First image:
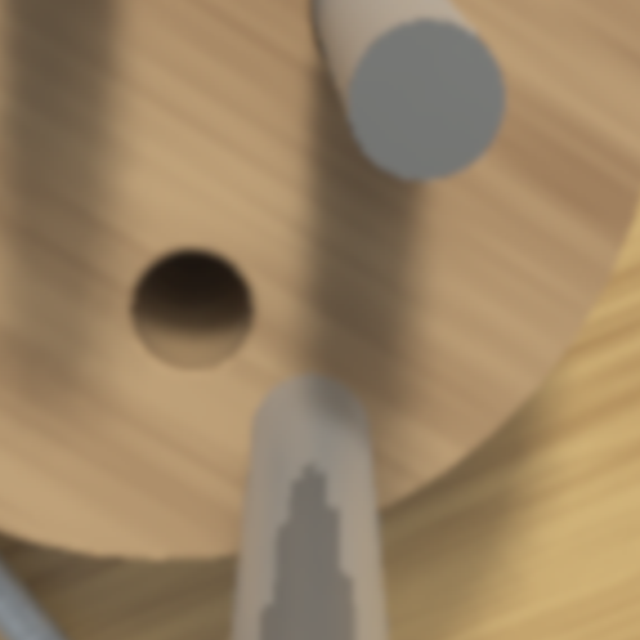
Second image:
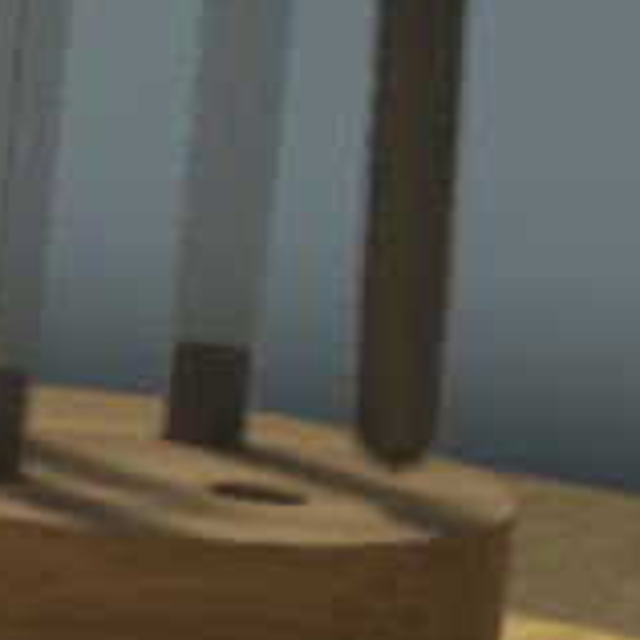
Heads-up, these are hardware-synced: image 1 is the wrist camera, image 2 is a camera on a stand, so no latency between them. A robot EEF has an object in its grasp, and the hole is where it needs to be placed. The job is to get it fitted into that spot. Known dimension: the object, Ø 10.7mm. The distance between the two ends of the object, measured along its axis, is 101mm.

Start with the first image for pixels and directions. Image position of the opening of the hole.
(192, 311)

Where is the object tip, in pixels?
(310, 420)

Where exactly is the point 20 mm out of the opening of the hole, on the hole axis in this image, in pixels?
(191, 364)

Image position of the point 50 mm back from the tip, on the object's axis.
(309, 581)

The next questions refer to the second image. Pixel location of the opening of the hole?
(259, 493)

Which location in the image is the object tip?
(394, 472)

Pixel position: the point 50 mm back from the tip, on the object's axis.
(421, 12)

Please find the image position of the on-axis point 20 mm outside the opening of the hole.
(278, 312)

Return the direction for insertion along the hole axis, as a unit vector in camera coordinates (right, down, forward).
[-0.09, 0.99, 0.11]

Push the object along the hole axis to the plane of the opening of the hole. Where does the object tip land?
(390, 507)

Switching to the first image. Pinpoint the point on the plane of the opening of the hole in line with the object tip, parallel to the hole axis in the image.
(308, 410)

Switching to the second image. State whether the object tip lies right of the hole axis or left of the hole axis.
right

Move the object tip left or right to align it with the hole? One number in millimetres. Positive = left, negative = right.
+14.2

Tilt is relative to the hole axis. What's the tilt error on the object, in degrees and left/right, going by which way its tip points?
2.7° right

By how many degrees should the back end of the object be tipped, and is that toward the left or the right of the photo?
2.7°, toward the right.

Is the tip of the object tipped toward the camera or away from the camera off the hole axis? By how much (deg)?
away, 0.6 degrees

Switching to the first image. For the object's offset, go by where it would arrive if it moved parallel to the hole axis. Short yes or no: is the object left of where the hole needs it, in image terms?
No

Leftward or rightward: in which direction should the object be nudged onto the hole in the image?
Leftward
